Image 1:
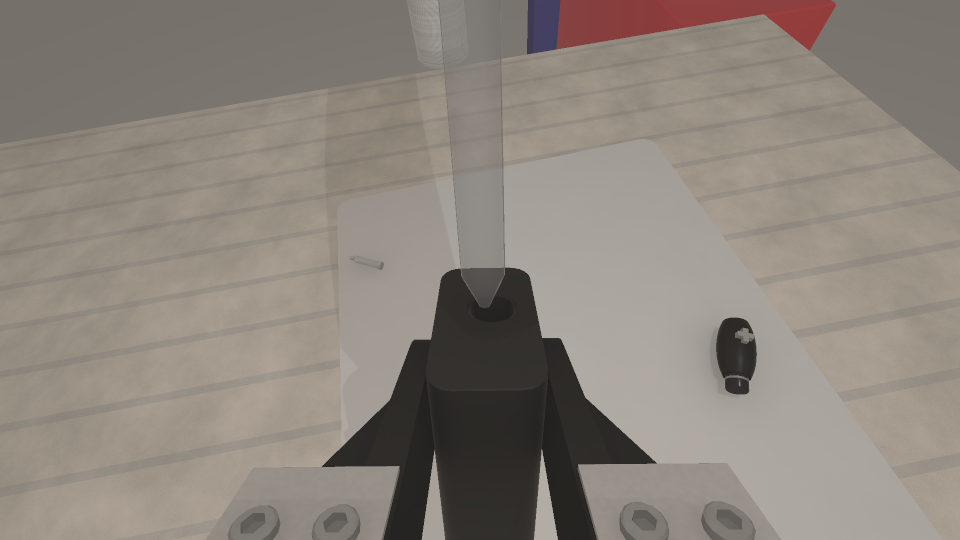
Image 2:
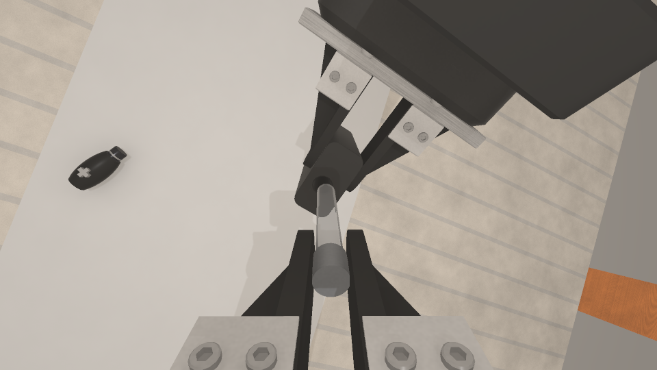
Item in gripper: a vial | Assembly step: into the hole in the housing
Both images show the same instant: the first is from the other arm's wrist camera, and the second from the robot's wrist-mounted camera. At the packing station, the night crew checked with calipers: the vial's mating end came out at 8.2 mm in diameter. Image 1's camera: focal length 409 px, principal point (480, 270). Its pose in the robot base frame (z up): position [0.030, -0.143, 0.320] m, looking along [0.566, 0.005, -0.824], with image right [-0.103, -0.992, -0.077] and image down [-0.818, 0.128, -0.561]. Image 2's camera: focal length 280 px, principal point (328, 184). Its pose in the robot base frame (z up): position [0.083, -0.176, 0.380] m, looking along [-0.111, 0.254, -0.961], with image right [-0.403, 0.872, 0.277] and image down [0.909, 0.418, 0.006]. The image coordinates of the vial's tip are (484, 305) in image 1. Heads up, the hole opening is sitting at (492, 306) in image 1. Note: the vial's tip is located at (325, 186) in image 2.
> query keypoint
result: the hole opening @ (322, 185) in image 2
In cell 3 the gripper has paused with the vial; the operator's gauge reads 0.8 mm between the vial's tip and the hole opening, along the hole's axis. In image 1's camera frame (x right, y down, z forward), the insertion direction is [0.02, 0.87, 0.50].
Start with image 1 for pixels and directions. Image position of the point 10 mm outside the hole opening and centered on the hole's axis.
(491, 261)
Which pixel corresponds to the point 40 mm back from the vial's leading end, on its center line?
(473, 78)
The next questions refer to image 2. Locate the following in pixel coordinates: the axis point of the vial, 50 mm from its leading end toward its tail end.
(329, 243)
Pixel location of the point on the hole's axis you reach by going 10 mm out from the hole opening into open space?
(321, 193)
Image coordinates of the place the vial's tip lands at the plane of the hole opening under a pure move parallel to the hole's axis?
(325, 185)
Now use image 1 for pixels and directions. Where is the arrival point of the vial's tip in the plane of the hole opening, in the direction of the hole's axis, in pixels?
(484, 308)
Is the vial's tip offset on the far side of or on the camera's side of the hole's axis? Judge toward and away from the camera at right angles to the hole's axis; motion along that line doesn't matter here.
Camera's side
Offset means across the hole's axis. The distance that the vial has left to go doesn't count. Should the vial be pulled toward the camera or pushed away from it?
pushed
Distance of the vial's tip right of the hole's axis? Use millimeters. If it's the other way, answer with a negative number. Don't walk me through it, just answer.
-1.5
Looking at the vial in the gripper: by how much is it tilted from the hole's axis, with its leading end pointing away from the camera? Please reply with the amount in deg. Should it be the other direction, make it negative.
1
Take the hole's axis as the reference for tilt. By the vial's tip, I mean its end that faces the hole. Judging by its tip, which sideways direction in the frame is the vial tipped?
Right
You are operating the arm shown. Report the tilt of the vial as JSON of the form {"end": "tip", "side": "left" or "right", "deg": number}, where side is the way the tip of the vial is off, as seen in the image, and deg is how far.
{"end": "tip", "side": "right", "deg": 2}
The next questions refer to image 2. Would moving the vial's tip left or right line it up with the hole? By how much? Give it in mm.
Left, 1.6 mm
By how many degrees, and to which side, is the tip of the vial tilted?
2° to the left
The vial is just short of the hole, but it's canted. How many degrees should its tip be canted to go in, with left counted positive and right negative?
-2°
